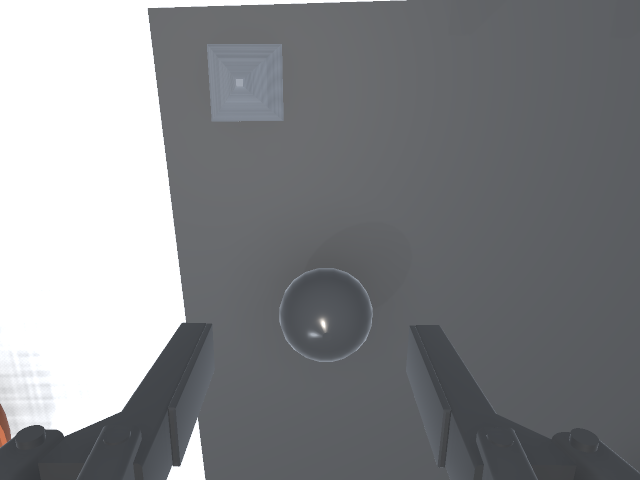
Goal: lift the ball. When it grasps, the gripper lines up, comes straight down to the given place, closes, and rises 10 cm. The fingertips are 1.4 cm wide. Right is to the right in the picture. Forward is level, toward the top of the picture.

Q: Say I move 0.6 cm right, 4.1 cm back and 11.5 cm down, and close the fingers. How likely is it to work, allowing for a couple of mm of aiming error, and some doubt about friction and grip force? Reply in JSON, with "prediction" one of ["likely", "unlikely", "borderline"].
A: {"prediction": "likely"}

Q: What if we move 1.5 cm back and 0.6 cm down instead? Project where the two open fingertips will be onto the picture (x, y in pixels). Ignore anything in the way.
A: (221, 379) and (400, 380)

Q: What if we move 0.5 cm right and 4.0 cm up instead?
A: (200, 449) and (471, 450)

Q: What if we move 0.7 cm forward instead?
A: (212, 324) and (408, 326)

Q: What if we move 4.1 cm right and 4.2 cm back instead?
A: (357, 468) and (533, 469)

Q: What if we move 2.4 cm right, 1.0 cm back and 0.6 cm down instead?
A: (302, 365) and (482, 367)

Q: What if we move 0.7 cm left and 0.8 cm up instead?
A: (182, 362) and (388, 364)

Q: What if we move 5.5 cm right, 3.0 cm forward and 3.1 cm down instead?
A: (397, 214) and (563, 216)

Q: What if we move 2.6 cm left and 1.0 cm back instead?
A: (123, 379) and (313, 381)
